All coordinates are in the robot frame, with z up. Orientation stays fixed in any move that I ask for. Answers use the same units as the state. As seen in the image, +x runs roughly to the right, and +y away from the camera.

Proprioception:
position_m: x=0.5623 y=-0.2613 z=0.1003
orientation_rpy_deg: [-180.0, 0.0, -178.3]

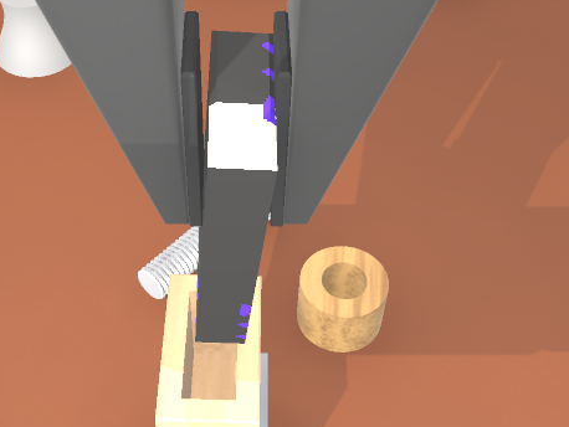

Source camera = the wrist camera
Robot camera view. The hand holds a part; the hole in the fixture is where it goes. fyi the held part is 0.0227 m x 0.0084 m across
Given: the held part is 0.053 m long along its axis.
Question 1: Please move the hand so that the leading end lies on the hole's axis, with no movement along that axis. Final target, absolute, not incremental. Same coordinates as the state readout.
x=0.5604 y=-0.2625 z=0.1003

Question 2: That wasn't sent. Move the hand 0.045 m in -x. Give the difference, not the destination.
x=-0.0450 y=0.0000 z=0.0000
